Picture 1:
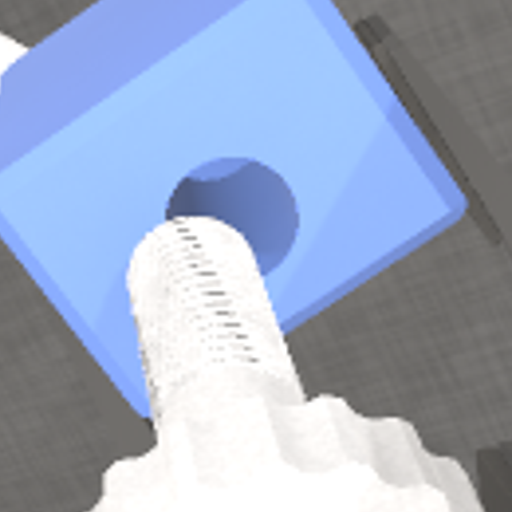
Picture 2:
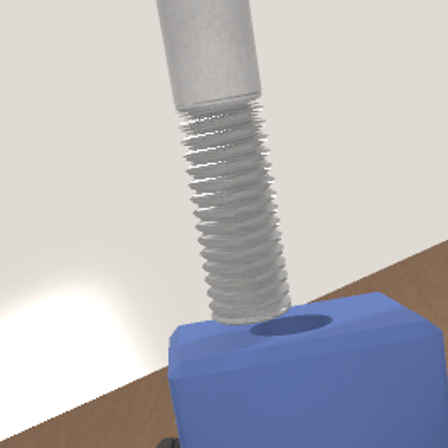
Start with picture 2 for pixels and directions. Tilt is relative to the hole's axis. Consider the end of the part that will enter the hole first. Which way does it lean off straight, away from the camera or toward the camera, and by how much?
Away from the camera, 6.2°

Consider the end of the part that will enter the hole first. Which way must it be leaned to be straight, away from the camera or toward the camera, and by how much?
Toward the camera, 6.2°

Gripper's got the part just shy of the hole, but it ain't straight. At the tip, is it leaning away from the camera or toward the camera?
Away

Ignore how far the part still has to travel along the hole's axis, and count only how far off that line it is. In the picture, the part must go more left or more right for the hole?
More right

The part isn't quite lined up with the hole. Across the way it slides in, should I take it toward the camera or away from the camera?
away

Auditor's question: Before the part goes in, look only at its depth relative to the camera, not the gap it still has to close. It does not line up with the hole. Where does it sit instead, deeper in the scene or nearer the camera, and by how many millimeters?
Nearer the camera, 2.0 mm
